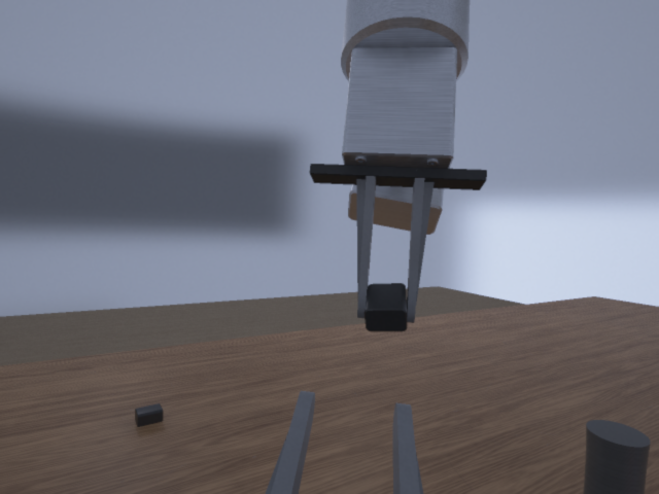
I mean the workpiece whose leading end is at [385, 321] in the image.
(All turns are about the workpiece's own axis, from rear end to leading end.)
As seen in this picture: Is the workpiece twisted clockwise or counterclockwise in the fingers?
counterclockwise
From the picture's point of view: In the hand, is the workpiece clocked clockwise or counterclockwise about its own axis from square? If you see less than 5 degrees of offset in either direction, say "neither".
counterclockwise
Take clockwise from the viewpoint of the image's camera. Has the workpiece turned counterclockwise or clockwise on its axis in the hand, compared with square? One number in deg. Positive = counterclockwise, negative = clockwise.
+7.1
